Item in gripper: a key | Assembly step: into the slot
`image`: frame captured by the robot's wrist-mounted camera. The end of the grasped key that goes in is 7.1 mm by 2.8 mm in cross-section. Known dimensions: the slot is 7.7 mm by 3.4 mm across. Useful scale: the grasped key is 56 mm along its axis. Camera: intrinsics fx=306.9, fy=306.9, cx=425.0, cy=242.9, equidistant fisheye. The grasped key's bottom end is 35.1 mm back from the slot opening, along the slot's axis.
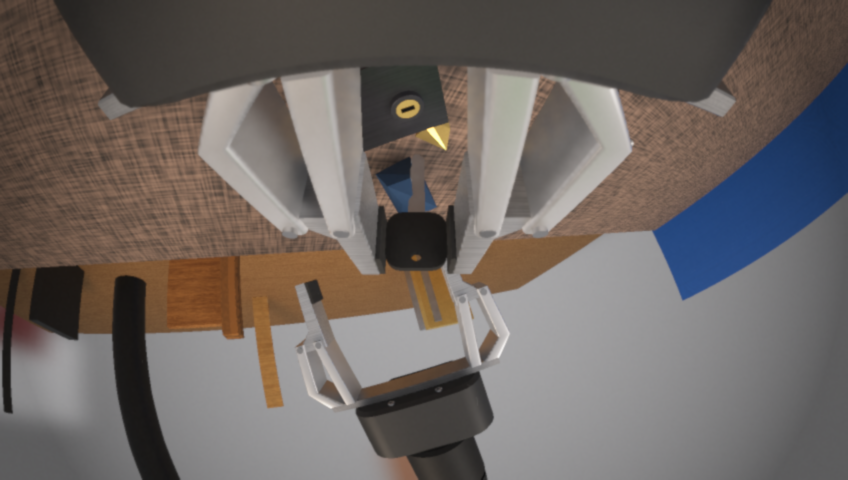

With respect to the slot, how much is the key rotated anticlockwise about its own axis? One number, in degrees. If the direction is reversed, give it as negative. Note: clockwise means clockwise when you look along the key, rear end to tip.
-12
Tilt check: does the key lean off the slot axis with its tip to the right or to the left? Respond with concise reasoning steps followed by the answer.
Tip at [416, 156]
50 mm back along its center line: [416, 254]
If it were straight, that would be at [448, 250]
The difference has a component of 31.5 px to the left
At about 2.52 px/mm, that's 31.5 / 2.52 = 12.5 mm
Its rear end leans asin(12.5 / 50) = 14° that way, so its tip points to the right
So: Right
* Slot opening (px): [407, 109]
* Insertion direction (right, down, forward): [-0.26, -0.88, 0.40]
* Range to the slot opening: 17.2 cm
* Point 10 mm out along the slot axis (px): [412, 120]
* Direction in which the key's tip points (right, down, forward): [-0.01, -0.91, 0.41]
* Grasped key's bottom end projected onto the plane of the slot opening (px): [400, 110]
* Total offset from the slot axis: 3.9 mm
